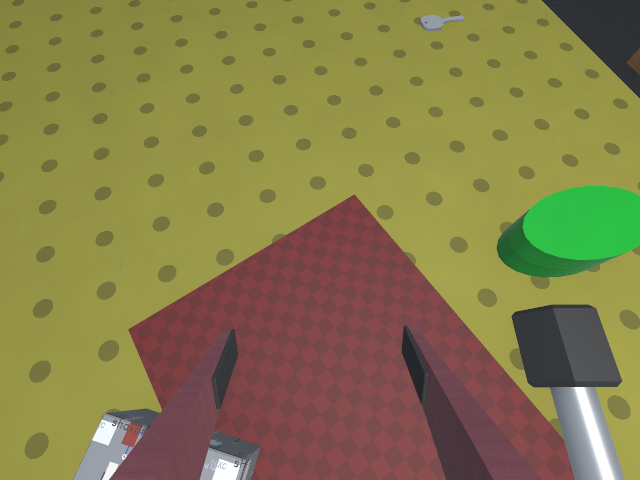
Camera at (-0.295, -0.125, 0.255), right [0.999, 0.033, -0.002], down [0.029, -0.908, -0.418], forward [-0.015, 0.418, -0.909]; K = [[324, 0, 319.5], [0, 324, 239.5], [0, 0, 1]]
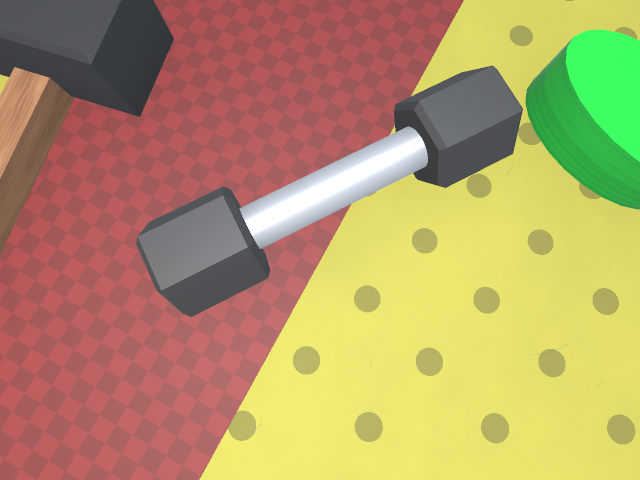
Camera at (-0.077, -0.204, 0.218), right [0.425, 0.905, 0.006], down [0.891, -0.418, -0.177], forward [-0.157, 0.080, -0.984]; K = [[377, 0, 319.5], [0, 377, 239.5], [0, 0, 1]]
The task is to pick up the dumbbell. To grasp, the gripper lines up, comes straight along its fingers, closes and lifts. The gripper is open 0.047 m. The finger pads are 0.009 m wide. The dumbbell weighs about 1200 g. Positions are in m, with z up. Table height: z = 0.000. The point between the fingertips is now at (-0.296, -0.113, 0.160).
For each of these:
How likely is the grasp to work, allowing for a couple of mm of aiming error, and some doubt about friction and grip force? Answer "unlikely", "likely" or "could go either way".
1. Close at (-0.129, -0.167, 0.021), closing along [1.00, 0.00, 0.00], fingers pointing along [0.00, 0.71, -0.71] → likely
